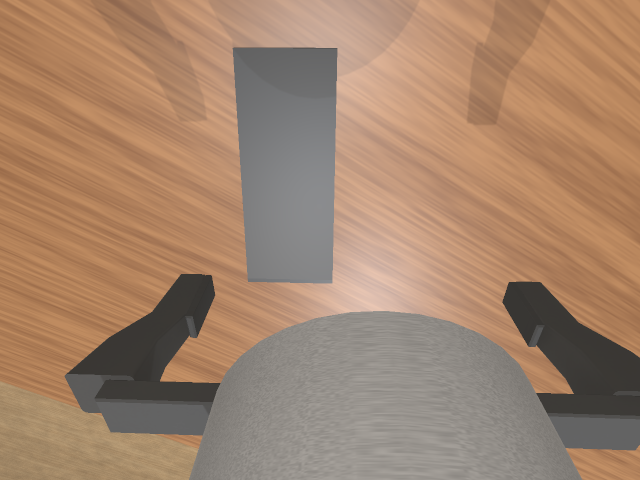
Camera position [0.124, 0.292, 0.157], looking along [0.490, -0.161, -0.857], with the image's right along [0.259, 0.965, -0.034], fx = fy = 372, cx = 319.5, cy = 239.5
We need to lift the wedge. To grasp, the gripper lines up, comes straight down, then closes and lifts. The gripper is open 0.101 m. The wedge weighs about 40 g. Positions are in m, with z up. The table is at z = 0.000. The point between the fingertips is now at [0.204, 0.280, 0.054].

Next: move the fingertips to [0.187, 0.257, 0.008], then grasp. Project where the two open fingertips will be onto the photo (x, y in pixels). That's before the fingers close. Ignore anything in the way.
[179, 200] and [408, 204]

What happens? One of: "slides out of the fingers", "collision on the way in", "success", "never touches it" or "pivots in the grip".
success

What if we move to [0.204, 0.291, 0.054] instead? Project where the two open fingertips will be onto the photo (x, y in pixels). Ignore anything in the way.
[242, 279] and [538, 285]

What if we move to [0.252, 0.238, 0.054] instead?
[168, 388] and [403, 395]

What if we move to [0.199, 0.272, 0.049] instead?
[189, 268] and [474, 275]

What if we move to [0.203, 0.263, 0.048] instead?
[173, 280] and [448, 287]

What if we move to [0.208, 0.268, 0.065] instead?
[175, 320] and [478, 328]

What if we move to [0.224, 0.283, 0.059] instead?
[238, 334] and [518, 341]

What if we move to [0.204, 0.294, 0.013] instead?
[268, 222] and [500, 226]

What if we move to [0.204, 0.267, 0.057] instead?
[177, 296] and [468, 303]
